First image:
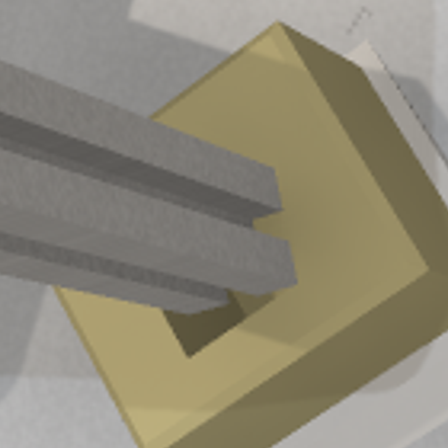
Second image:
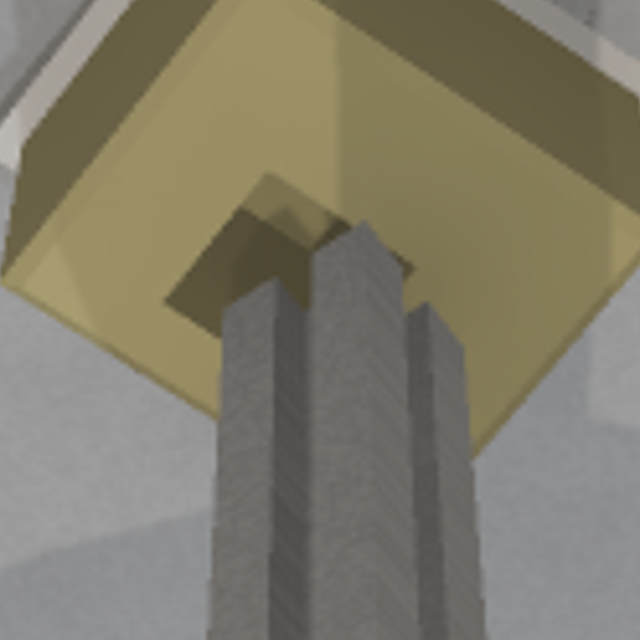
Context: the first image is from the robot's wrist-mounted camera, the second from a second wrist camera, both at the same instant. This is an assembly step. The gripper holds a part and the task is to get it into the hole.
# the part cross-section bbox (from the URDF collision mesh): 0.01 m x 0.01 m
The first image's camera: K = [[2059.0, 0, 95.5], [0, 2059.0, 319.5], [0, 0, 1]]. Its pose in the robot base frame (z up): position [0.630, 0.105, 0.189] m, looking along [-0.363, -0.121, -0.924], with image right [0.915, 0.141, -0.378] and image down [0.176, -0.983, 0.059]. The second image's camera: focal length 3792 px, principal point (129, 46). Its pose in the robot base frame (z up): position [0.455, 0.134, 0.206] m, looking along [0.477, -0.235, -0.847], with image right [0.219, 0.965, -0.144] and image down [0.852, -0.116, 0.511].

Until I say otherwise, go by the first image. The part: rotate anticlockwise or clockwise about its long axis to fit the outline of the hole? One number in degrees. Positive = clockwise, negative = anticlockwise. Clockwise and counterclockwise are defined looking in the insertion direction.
-19
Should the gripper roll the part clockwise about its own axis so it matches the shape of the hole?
No
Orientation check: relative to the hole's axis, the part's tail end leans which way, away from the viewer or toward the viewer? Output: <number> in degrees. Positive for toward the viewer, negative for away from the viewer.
0
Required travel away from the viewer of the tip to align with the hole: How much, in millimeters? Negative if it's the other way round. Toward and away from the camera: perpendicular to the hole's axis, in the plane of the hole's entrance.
2.2
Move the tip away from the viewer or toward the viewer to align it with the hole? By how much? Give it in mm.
Away, 2.2 mm
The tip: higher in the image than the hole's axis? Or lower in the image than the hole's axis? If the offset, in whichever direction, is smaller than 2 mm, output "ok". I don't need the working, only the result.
Higher
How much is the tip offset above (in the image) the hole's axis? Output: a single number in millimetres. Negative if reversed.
3.0
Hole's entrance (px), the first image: (207, 272)
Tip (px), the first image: (231, 242)
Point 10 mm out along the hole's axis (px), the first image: (156, 258)
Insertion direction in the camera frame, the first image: [0.46, 0.09, 0.88]
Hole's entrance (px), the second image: (289, 284)
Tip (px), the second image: (343, 328)
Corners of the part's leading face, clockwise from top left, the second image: (223, 309), (365, 220), (463, 346), (322, 433)
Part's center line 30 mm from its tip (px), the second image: (348, 594)
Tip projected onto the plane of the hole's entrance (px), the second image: (343, 313)
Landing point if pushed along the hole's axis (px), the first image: (240, 244)
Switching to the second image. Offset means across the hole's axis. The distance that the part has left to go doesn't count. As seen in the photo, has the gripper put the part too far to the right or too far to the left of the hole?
It has put it too far to the right.
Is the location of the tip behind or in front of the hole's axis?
Behind
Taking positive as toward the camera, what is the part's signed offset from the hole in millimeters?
-1.9 mm
